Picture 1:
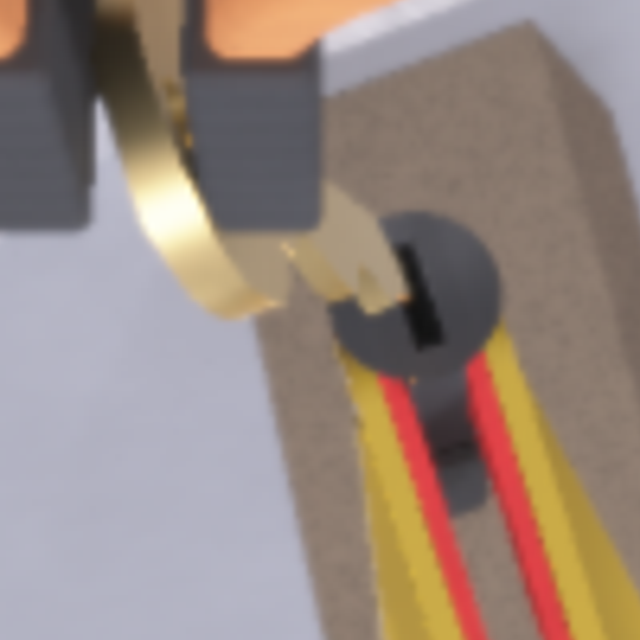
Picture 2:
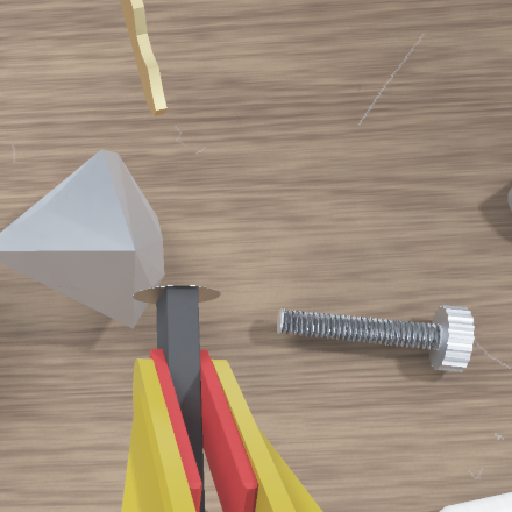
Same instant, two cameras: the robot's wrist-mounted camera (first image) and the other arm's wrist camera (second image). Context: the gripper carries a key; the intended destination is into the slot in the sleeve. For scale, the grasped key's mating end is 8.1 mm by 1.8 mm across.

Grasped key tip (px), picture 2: (160, 112)
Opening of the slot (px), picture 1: (414, 296)
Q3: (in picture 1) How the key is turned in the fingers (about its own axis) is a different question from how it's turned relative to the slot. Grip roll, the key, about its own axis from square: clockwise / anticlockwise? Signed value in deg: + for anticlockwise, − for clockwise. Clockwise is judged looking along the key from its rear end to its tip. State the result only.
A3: 18
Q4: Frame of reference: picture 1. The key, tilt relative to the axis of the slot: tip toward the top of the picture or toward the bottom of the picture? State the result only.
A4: Up
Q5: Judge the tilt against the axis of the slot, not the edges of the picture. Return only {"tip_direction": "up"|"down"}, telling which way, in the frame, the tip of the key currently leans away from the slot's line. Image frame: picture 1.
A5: {"tip_direction": "up"}
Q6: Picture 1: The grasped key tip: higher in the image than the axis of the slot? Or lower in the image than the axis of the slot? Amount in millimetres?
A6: Lower, 6.8 mm
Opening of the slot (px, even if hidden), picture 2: (176, 295)
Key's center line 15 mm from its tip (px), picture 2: (138, 27)
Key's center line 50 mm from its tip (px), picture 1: (138, 111)
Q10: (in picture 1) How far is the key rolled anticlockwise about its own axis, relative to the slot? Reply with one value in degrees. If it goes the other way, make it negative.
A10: -1
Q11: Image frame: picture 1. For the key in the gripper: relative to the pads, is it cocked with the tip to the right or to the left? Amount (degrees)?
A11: Right, 15 degrees
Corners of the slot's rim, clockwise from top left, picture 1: (381, 250), (411, 240), (447, 341), (417, 352)
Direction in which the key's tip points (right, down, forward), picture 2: [0.22, 0.96, -0.19]
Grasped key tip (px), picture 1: (390, 283)
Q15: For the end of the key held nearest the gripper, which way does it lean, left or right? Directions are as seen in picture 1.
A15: left
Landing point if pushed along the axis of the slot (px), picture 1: (405, 379)
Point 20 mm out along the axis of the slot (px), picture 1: (405, 224)
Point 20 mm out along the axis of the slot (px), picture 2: (173, 177)
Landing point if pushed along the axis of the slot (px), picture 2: (164, 286)
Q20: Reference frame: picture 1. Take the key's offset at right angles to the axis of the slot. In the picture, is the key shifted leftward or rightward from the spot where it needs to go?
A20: It's shifted leftward.
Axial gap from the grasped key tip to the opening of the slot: 28.8 mm
